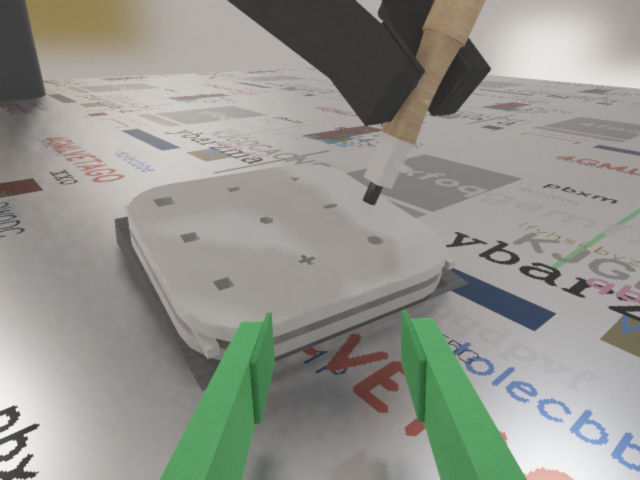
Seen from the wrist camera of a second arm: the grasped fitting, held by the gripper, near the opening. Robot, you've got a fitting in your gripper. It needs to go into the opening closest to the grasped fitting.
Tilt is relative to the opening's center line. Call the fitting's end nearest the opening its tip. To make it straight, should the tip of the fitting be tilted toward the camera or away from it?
The tip should be tilted 14.5° away from the camera.
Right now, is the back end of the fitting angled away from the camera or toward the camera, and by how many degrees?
Away from the camera, 14.5 degrees
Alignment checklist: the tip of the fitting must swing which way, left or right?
right
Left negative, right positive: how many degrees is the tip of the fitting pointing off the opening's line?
-14.5°
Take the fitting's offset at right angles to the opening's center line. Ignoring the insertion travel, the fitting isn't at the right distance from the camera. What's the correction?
Bring it closer to the camera.
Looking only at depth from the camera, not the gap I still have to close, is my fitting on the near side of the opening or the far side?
It's on the far side.
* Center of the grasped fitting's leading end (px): [368, 202]
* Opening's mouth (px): [375, 240]
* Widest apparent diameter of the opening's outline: 16 px
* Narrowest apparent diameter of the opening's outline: 8 px
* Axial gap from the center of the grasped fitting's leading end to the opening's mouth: 10.0 mm
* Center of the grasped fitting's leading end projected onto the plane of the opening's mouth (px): [364, 229]
